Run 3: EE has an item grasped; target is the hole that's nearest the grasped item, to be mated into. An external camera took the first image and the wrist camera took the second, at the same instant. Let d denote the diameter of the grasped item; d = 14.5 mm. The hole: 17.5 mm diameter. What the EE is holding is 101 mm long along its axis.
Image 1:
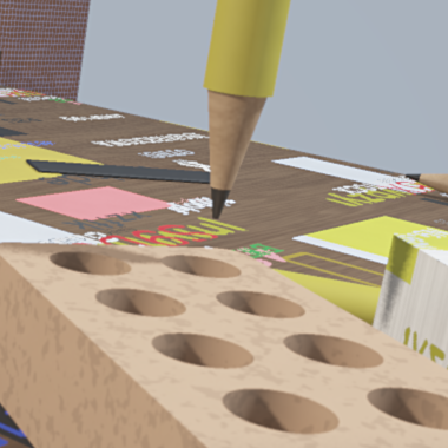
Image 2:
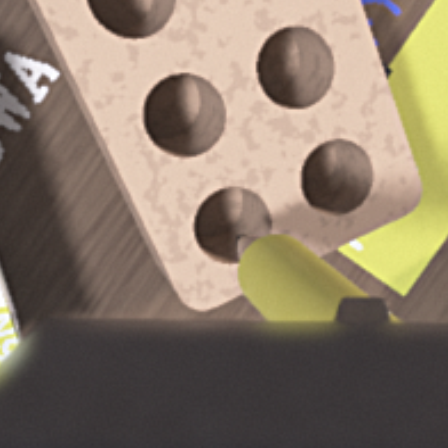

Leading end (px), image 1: [215, 218]
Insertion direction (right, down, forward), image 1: [-0.11, 0.94, 0.31]
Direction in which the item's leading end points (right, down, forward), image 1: [-0.11, 0.94, 0.31]
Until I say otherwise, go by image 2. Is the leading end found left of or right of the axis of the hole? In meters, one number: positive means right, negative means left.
-0.0014
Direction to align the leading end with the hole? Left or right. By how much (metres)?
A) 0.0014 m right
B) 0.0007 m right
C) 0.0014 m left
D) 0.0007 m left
A
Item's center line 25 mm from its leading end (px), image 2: [272, 268]
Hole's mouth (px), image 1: [200, 266]
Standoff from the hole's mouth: 0.0108 m
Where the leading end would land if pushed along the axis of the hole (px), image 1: [207, 267]
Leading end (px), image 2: [239, 237]
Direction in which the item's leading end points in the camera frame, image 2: [-0.38, -0.32, 0.87]
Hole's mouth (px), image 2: [233, 226]
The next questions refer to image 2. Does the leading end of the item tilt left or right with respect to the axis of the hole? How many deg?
0°
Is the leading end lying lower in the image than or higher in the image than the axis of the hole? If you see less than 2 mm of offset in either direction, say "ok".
ok
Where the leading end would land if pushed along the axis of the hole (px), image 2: [227, 226]
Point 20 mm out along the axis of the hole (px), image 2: [257, 248]
